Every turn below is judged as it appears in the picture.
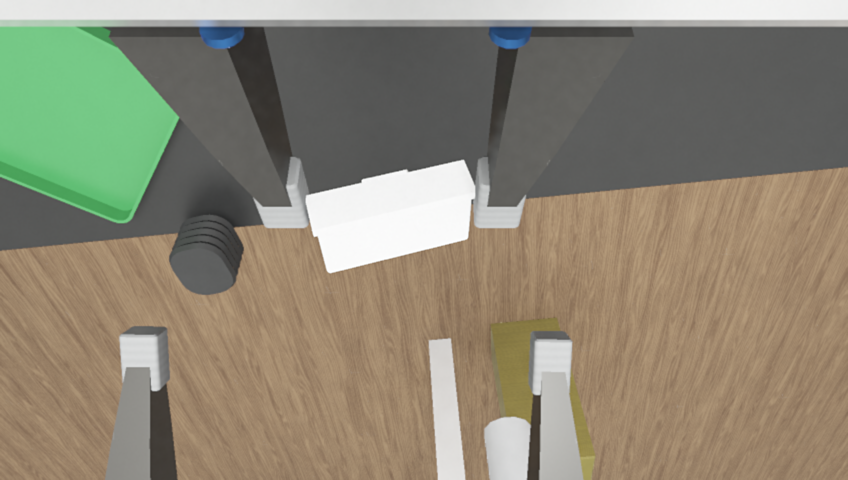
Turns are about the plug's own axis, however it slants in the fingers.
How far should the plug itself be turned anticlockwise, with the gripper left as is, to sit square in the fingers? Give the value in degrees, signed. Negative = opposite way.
-16
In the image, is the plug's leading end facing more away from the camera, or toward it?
Away
